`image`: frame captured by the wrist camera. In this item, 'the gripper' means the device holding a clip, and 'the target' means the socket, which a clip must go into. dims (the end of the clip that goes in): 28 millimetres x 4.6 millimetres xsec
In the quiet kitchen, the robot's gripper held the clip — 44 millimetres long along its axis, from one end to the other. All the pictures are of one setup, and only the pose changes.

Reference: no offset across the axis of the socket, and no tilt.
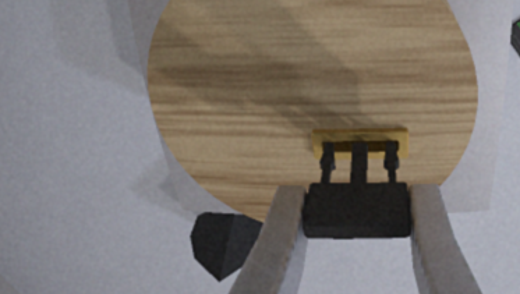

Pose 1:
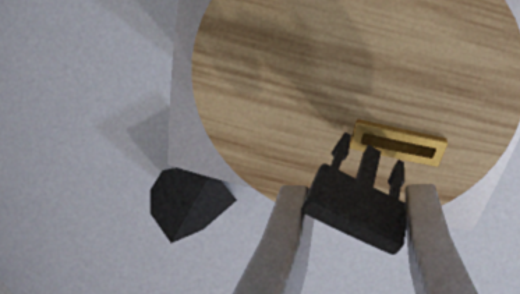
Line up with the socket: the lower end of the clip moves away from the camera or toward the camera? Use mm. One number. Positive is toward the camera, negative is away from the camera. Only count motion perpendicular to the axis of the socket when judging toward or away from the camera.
+0.6
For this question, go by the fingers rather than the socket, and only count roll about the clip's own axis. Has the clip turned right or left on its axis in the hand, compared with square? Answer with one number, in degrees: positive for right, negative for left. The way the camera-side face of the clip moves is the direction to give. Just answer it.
+28.9
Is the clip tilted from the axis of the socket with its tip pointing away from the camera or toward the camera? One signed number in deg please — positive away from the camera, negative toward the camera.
+4.2

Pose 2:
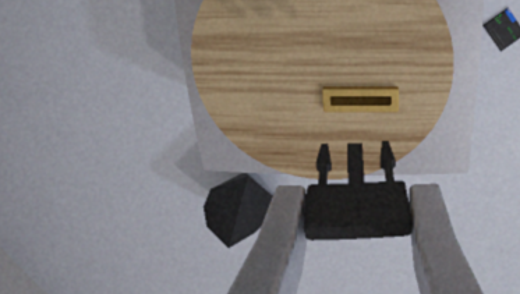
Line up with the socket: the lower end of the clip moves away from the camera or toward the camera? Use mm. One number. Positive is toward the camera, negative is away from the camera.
-5.4
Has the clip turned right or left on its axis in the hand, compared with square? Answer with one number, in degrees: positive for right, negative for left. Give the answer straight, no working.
+0.1
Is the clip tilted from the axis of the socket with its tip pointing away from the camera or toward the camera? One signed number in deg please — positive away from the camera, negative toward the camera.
-2.0

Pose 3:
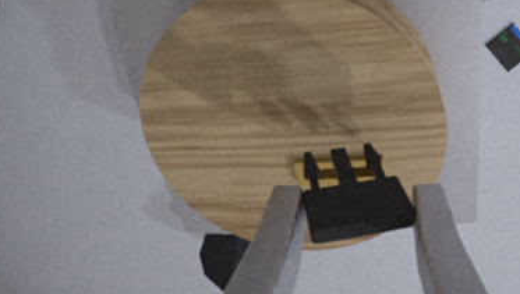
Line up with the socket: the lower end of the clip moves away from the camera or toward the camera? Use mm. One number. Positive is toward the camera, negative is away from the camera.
-13.6
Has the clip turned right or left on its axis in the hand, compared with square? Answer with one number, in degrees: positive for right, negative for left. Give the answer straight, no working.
-0.5
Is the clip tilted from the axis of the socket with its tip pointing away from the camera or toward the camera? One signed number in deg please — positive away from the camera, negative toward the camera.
+6.0

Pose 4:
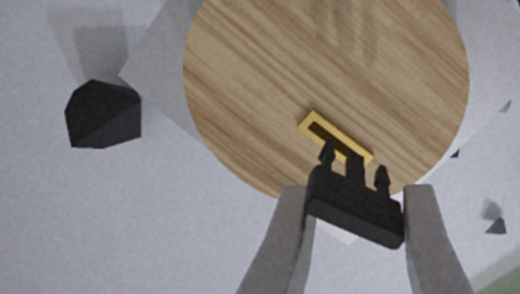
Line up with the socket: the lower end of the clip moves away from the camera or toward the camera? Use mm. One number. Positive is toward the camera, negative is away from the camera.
-11.0
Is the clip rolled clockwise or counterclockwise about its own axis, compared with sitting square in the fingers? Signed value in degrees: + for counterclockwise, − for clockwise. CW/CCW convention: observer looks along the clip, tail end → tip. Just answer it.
-31.3
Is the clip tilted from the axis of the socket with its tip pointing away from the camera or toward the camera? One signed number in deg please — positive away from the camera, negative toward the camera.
+5.1

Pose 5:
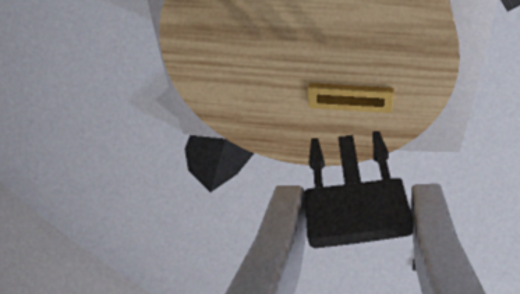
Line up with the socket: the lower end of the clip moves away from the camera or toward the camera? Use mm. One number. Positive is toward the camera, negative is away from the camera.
-6.7
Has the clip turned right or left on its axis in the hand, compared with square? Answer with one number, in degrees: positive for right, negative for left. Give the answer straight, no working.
-0.4
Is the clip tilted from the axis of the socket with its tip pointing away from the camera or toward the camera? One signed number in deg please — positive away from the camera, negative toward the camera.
+5.8

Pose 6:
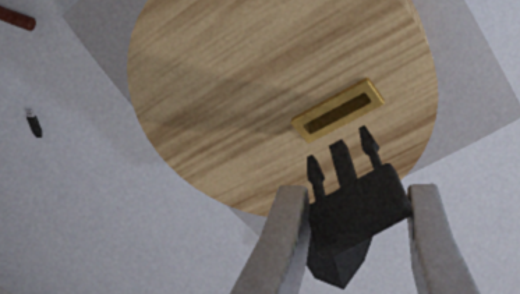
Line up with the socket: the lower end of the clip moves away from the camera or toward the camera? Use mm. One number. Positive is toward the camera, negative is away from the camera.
+7.0
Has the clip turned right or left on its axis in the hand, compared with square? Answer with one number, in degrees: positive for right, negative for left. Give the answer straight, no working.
-25.9

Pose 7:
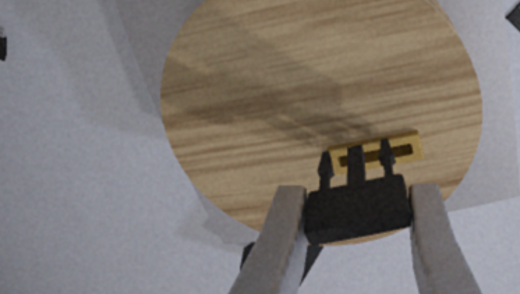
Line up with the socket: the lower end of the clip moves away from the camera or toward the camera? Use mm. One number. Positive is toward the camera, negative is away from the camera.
-3.9
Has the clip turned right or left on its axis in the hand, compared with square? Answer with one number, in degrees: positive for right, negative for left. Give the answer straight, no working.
-11.8
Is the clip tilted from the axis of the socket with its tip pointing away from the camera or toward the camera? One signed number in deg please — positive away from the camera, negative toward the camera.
+1.8
